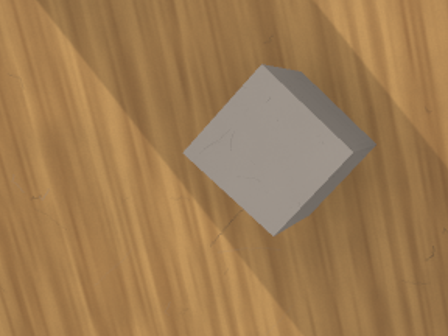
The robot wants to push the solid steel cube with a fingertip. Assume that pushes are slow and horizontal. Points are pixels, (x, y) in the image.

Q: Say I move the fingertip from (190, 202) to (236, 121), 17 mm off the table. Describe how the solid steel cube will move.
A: It slides, and turns clockwise by about 40° (seen from above).
